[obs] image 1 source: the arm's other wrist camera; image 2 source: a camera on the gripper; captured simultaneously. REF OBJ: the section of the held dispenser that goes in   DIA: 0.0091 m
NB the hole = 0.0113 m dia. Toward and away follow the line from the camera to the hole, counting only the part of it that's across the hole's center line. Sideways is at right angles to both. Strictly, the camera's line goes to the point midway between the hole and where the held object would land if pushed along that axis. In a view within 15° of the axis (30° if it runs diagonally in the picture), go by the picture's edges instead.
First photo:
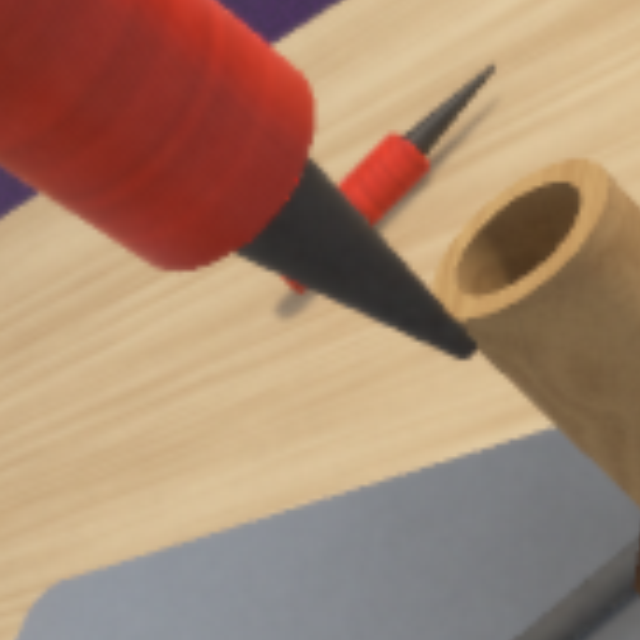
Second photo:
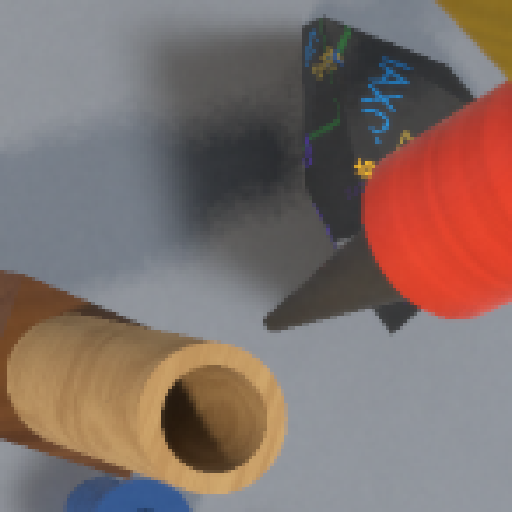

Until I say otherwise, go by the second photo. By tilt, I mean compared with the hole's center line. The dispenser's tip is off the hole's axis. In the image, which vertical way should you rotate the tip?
Up
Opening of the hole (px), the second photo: (215, 419)

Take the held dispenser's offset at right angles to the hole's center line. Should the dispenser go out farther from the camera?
No

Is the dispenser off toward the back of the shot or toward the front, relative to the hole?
Toward the back

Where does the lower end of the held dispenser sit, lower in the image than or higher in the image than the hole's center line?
Higher

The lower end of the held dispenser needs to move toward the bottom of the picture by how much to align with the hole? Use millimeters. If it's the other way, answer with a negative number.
11
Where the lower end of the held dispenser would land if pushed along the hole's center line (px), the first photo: (470, 353)
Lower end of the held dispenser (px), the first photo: (466, 349)
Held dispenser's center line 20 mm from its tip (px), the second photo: (375, 268)
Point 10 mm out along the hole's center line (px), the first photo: (435, 156)
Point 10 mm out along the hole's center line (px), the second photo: (266, 434)
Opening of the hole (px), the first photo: (516, 239)
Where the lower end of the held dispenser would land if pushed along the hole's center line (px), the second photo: (269, 322)

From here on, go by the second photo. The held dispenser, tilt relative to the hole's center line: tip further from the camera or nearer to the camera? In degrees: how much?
4.5 deg further

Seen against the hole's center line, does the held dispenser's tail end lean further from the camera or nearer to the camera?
Nearer
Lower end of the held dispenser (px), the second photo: (271, 323)
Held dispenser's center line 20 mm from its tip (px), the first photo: (311, 235)

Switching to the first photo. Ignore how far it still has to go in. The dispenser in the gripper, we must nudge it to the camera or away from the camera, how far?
Away from the camera, 8 mm.

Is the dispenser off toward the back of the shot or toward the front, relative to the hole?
Toward the front
